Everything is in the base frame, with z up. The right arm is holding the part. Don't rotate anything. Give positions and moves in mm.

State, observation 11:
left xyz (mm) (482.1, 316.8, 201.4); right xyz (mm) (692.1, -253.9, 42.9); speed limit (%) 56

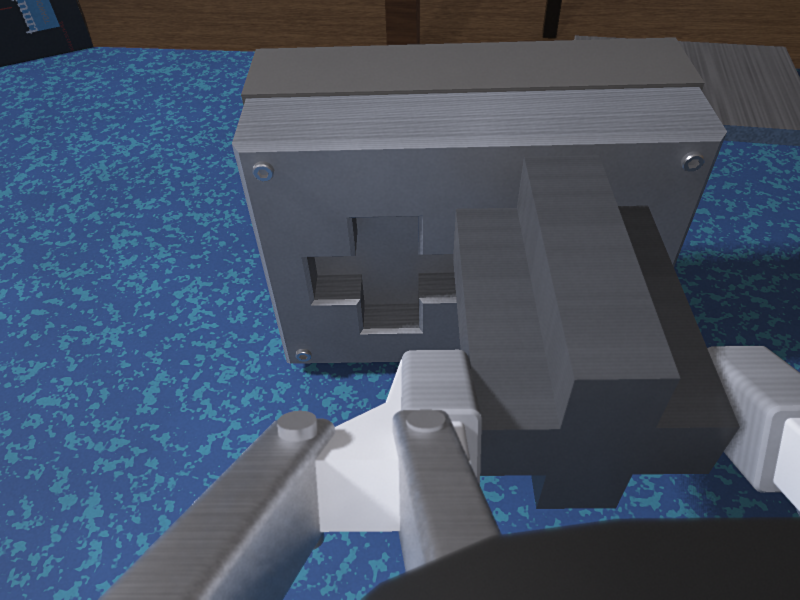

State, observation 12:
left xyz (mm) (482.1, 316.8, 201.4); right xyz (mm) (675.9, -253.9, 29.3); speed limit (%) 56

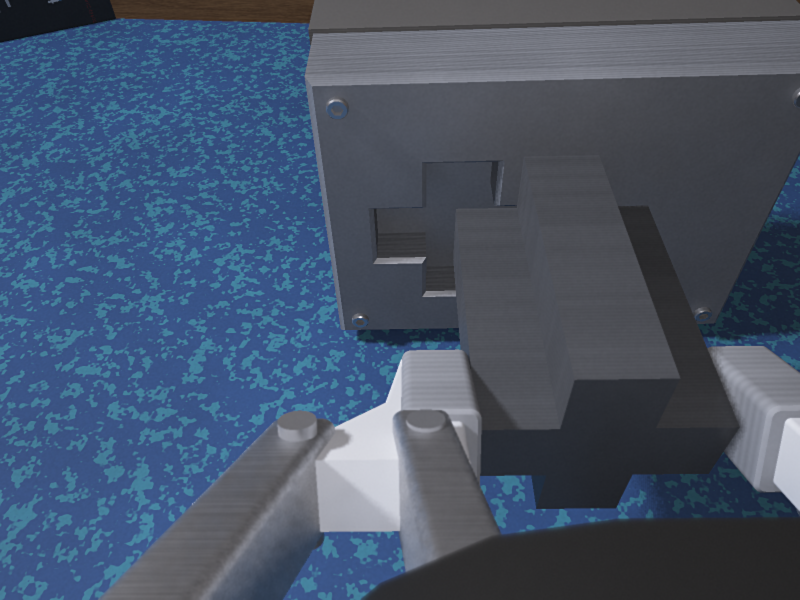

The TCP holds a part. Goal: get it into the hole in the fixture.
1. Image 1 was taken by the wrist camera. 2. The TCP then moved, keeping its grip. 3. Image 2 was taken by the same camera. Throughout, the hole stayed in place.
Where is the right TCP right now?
(675.9, -253.9, 29.3)

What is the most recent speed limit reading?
56%

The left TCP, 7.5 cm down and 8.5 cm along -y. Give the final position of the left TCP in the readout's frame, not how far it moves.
(482.1, 231.8, 126.4)

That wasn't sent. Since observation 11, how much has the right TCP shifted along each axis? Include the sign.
(-16.2, 0.0, -13.6)
